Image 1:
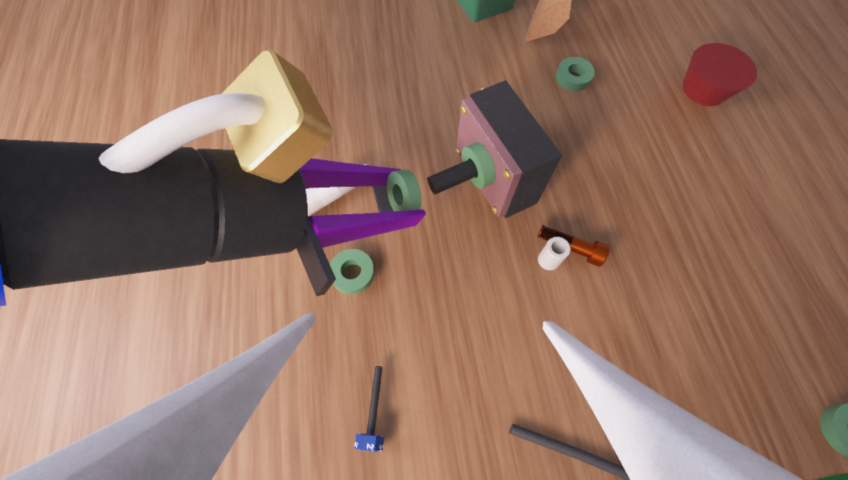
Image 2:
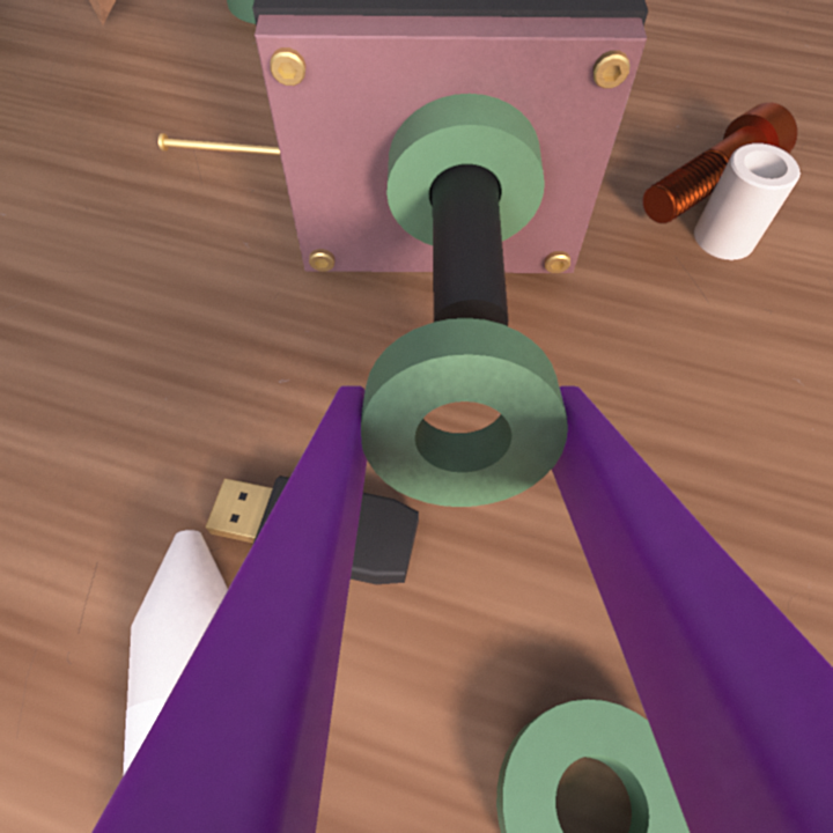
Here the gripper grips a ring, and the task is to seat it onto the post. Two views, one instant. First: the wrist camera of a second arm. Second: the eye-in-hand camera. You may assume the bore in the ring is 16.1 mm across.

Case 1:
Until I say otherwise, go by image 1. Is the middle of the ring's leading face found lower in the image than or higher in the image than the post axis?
Higher

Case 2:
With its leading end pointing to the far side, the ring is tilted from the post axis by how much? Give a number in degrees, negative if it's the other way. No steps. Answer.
17

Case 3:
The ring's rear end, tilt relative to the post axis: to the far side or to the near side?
Near side

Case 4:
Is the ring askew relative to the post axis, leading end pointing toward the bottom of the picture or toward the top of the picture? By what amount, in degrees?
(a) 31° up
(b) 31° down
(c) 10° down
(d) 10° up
c

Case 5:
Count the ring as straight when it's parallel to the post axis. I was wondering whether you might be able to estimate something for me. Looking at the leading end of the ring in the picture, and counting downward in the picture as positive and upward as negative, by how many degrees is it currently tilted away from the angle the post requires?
+10°

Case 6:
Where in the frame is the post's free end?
[431, 185]

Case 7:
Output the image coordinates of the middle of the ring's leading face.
[409, 192]

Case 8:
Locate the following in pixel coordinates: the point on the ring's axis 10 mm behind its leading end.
[398, 194]

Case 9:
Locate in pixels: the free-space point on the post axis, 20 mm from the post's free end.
[407, 196]

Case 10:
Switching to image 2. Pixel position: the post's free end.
[470, 324]

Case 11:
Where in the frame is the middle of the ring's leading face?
[461, 399]

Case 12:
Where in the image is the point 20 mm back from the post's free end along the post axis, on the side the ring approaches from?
[474, 414]

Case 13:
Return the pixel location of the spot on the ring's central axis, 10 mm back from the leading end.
[463, 437]

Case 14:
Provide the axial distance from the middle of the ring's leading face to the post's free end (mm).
17 mm

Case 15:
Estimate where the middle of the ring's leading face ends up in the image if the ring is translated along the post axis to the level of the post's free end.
[458, 323]

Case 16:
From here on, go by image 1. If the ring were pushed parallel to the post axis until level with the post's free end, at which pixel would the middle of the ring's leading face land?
[430, 183]
